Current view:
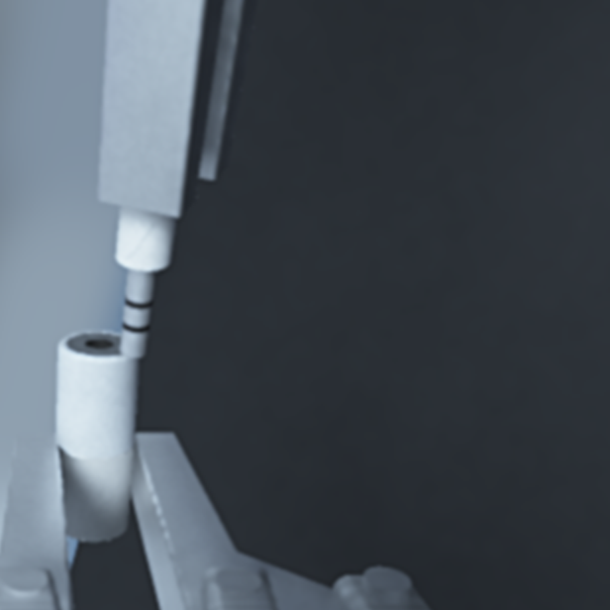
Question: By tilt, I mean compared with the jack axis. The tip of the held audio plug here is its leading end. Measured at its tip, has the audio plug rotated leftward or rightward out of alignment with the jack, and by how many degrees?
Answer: Leftward, 2°
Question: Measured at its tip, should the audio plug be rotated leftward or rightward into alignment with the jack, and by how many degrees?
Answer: Rightward, 2°
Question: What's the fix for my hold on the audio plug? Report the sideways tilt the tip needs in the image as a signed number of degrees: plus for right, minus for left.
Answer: 2°
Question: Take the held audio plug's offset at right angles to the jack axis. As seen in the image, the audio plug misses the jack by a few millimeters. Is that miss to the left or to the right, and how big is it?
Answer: To the right, 5 mm
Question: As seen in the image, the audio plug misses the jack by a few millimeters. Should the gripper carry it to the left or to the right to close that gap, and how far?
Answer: To the left, 5 mm
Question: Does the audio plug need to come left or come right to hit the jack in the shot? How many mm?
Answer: Left, 5 mm
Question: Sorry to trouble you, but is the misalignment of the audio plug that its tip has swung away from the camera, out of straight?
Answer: Yes
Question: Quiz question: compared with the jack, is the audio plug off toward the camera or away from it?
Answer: Toward it
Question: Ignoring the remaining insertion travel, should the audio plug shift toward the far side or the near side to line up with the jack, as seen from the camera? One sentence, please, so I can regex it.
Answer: It should shift toward the far side.
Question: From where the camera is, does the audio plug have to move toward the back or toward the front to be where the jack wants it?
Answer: back
